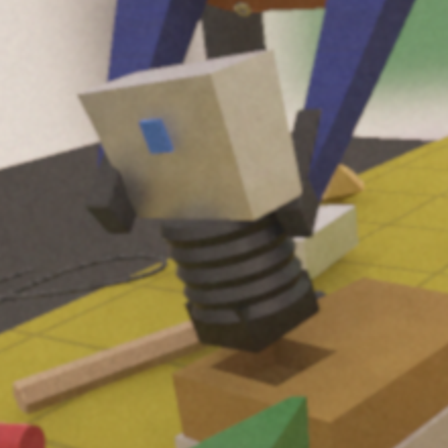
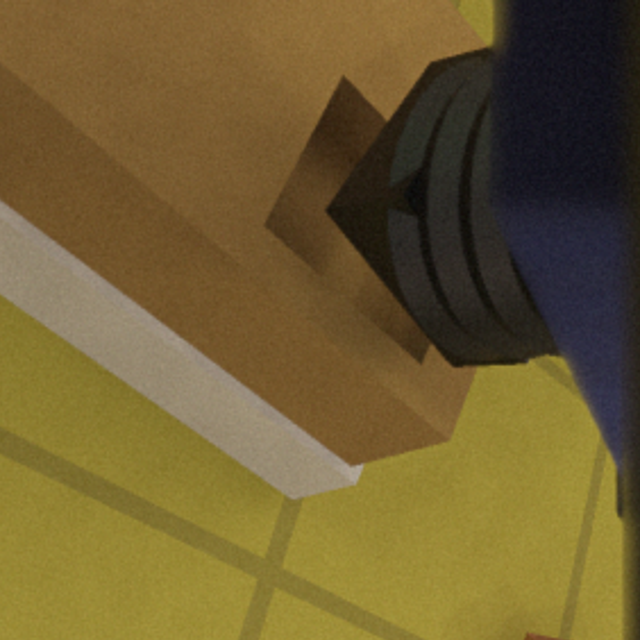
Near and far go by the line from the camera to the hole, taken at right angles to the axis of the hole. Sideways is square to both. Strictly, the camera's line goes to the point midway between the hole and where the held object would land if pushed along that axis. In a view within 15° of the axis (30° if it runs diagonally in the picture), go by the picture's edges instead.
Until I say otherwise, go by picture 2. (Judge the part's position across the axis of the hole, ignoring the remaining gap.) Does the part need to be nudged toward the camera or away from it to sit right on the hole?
Away from it
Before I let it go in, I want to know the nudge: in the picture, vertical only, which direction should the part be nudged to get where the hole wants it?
Up
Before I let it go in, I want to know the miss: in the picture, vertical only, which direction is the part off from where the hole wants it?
Down
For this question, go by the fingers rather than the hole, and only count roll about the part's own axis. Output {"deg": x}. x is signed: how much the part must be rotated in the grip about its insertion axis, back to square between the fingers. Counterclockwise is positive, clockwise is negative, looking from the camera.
{"deg": 26}
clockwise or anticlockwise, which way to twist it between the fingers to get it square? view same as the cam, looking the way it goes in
anticlockwise
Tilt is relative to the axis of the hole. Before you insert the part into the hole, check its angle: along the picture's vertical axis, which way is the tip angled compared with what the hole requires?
Up
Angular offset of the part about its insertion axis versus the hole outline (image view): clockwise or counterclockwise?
clockwise
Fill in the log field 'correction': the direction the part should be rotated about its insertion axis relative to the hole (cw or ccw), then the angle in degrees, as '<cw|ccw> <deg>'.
ccw 4
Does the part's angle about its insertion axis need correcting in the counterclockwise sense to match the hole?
Yes.
